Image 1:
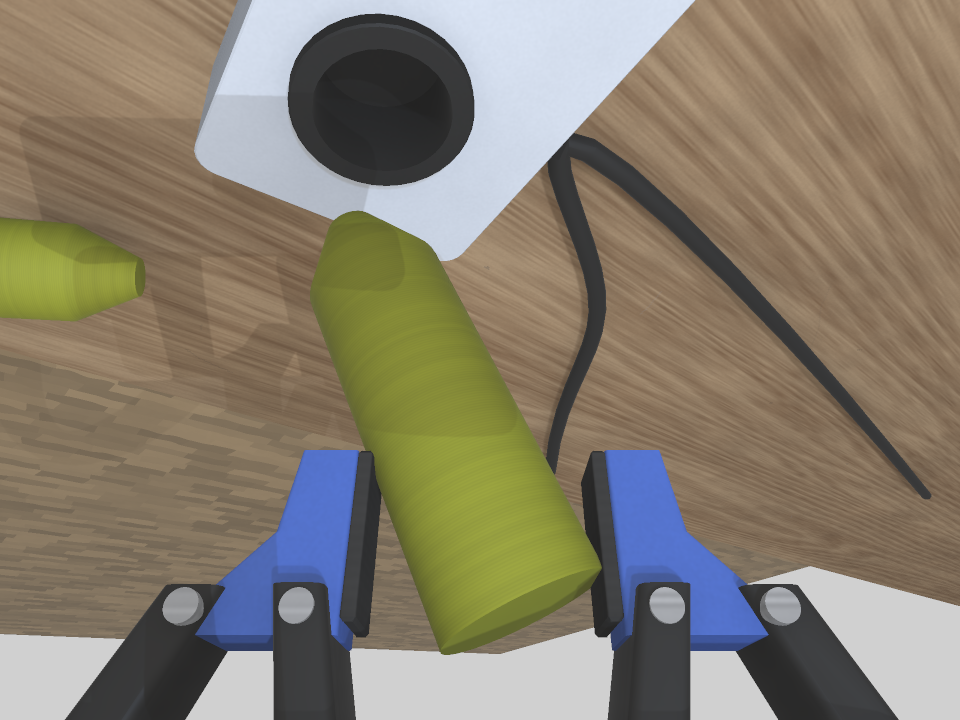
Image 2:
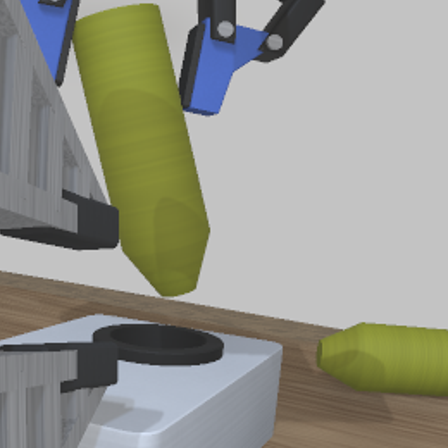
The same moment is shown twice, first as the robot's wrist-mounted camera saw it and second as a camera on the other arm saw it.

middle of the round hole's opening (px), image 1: (383, 115)
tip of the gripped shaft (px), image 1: (352, 230)
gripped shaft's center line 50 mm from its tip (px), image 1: (441, 427)
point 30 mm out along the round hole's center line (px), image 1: (386, 228)
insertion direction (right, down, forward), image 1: [-0.10, -0.83, 0.55]
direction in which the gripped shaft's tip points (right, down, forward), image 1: [-0.40, -0.77, 0.50]
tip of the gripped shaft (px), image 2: (178, 292)
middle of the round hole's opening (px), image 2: (158, 336)
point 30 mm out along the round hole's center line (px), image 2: (166, 224)
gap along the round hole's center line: 9.2 mm
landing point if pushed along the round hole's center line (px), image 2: (176, 322)
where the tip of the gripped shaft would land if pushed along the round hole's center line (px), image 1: (352, 200)
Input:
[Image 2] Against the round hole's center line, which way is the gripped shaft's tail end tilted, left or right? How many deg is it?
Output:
left, 18°
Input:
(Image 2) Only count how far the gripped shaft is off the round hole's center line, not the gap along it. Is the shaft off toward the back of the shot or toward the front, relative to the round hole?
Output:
Toward the back
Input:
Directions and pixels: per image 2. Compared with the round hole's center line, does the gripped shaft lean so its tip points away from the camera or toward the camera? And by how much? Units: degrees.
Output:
away, 3°
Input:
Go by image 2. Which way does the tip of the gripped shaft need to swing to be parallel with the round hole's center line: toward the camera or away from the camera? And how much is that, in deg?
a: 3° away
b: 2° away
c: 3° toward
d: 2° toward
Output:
c
